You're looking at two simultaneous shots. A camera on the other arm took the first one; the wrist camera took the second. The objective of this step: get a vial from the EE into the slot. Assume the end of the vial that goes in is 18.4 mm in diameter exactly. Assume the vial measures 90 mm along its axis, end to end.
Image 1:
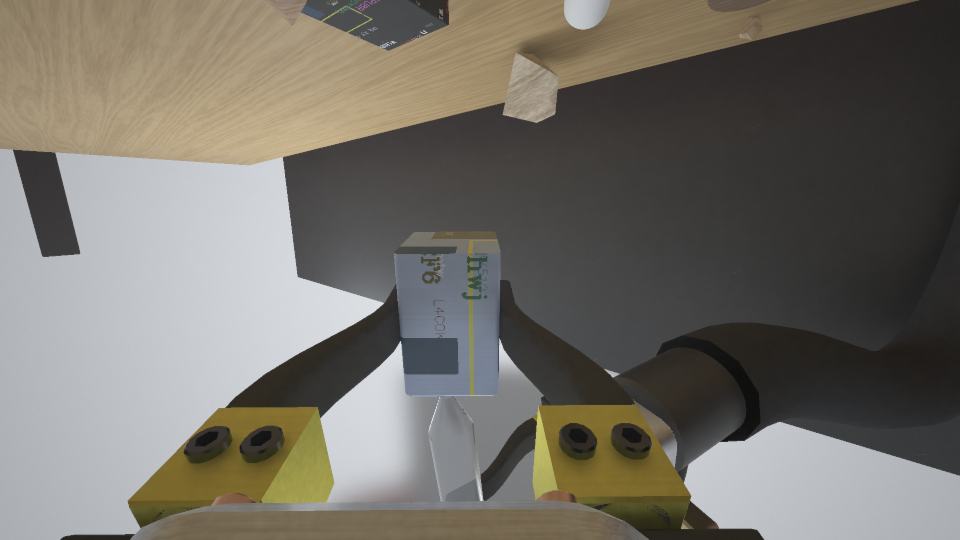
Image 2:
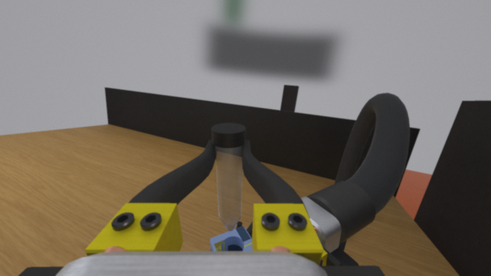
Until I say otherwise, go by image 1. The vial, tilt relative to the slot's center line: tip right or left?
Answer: Left

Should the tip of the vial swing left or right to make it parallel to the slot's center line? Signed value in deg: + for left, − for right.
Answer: -5

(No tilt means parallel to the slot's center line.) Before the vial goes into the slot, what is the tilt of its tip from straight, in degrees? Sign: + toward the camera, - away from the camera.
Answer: +2°

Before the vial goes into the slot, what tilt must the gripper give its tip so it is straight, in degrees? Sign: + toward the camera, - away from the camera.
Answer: -2°

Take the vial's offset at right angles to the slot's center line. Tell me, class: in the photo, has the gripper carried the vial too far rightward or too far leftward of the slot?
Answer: It has carried it too far leftward.

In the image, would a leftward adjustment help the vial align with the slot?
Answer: No
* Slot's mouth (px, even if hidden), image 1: (459, 366)
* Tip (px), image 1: (446, 395)
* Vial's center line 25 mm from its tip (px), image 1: (453, 444)
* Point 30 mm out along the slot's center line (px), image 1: (461, 431)
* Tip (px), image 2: (230, 228)
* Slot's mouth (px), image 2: (232, 245)
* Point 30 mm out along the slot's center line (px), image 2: (232, 215)
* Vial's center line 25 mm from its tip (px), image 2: (230, 205)
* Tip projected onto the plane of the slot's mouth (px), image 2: (230, 240)
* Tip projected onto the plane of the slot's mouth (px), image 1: (445, 367)

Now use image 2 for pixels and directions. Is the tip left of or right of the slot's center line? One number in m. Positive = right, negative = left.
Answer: -0.0016

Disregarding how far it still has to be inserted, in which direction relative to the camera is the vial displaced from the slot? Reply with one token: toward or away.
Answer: away

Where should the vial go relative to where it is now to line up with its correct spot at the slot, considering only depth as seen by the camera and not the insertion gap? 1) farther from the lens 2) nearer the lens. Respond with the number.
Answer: 2

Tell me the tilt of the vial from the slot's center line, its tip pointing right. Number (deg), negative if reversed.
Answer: 0
